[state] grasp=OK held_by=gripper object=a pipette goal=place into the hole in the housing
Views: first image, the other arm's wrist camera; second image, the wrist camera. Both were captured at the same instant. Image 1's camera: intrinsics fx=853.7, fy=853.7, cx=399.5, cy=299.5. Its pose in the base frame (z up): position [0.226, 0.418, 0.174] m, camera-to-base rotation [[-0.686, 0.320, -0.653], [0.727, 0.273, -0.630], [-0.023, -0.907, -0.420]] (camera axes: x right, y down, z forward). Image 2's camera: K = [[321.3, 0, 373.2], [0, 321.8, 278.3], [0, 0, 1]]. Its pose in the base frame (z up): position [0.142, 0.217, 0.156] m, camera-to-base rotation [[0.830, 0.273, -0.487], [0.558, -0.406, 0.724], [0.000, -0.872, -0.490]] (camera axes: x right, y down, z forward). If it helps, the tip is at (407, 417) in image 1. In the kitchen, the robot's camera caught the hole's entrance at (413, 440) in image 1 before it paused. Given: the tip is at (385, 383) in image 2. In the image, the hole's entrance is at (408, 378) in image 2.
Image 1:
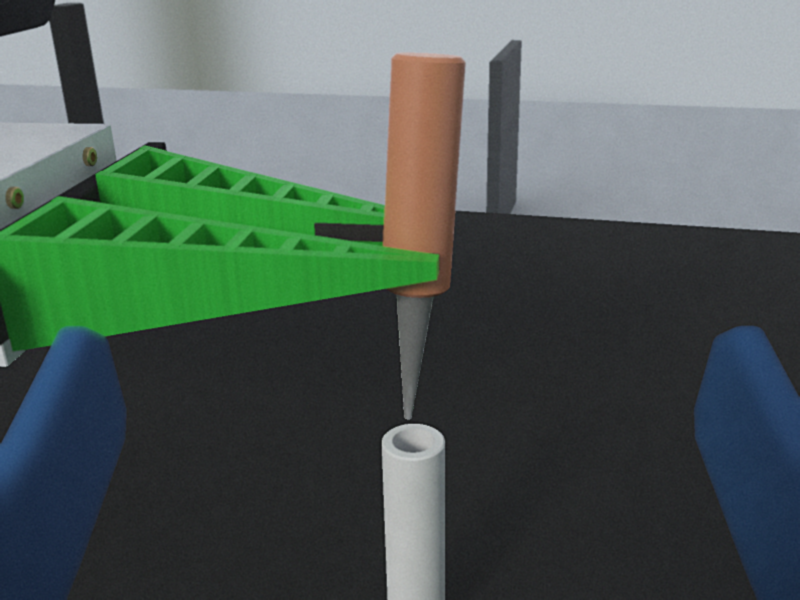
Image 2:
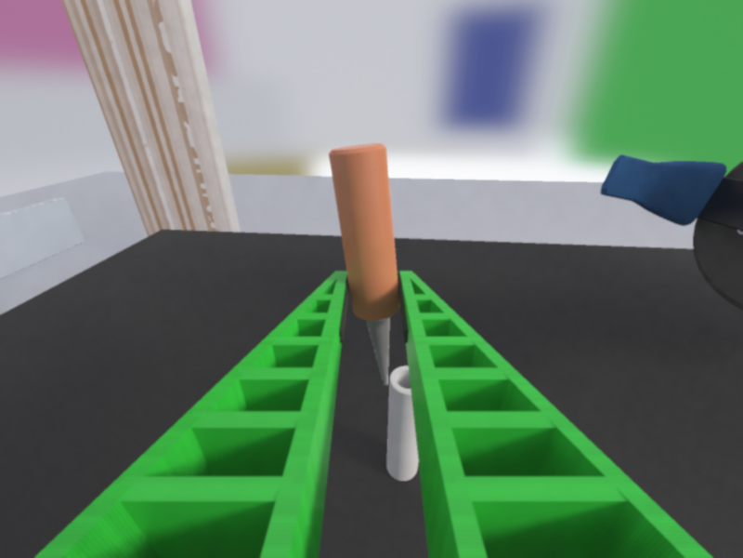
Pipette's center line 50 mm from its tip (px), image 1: (419, 220)
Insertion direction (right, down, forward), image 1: [0.02, 0.91, 0.42]
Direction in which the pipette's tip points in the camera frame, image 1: [-0.05, 0.94, 0.33]
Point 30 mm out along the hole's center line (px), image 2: (412, 317)
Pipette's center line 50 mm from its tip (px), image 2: (371, 267)
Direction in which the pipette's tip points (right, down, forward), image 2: [0.11, 0.89, 0.44]
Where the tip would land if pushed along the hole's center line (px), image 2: (385, 384)
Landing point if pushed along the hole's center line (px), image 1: (407, 418)
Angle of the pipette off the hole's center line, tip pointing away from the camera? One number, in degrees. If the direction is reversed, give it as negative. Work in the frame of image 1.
-6
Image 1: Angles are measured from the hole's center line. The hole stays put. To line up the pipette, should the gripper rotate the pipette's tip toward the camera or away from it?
Rotate the tip 6° away from the camera.
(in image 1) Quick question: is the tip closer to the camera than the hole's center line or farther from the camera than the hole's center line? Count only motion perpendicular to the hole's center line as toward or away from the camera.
Farther
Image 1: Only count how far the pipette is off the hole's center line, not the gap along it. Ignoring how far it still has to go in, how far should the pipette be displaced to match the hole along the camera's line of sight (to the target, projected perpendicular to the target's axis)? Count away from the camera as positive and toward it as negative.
-9.5 mm
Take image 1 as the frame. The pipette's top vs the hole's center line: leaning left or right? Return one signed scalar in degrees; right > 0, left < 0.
4
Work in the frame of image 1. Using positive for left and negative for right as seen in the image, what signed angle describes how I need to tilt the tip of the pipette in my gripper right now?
-4°
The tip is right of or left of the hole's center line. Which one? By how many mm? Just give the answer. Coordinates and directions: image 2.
Left, 8.8 mm
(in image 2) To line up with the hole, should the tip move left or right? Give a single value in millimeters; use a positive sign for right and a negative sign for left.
8.8
